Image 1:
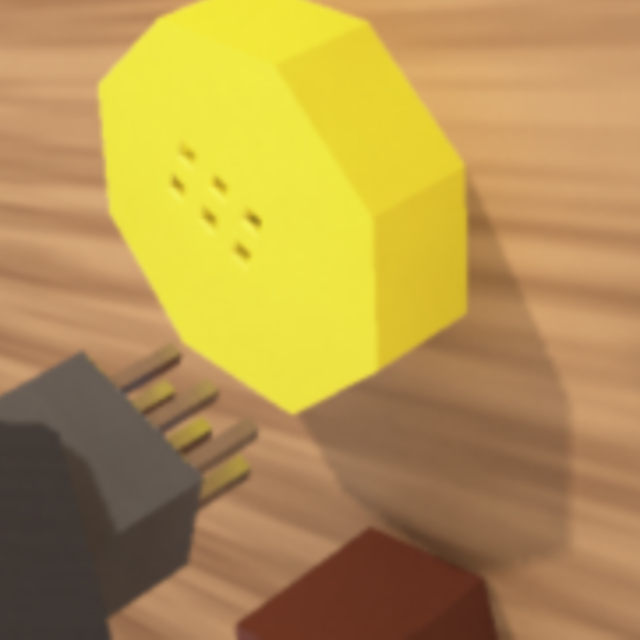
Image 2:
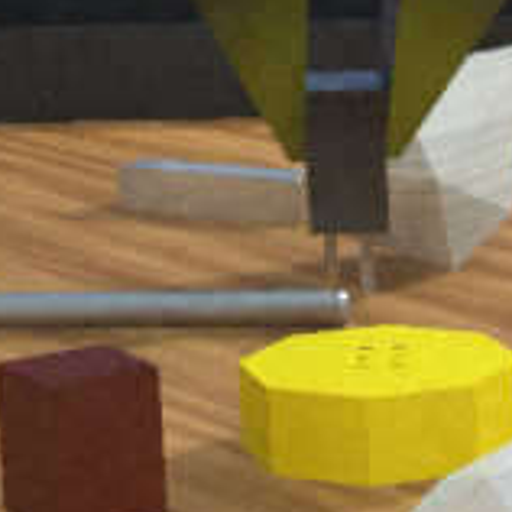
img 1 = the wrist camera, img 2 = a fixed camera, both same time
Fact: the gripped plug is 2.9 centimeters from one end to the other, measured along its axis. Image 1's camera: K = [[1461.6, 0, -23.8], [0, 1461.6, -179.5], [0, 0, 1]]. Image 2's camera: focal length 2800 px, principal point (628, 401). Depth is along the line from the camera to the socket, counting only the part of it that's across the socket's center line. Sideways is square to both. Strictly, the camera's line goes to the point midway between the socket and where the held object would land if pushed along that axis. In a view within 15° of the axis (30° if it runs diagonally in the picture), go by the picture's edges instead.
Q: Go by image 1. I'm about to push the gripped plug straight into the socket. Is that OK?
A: Not yet. Roll the gripped plug 8° clockwise, as seen from its rear end. Shift the gripped plug 16 mm up in the image and 5 mm away from the camera. Then slide it straight in.

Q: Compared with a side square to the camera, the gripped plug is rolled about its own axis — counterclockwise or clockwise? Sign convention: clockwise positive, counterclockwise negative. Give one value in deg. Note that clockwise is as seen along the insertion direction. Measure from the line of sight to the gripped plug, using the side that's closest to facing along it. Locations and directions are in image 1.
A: -29
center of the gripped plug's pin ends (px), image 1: (209, 408)
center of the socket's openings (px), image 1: (213, 203)
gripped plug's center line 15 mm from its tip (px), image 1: (83, 485)
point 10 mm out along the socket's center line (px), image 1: (141, 240)
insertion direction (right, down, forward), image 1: [0.82, -0.24, 0.53]
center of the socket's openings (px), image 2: (379, 356)
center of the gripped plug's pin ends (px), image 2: (350, 283)
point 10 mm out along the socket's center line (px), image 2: (376, 292)
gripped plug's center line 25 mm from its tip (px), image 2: (343, 111)
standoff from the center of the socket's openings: 15 mm
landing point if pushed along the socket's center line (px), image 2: (354, 386)
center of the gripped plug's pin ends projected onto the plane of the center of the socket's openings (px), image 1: (324, 338)

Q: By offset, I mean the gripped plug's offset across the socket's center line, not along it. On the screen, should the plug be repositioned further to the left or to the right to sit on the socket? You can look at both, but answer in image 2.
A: It should be repositioned further to the right.

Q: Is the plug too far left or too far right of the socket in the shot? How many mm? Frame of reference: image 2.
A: Left, 4 mm
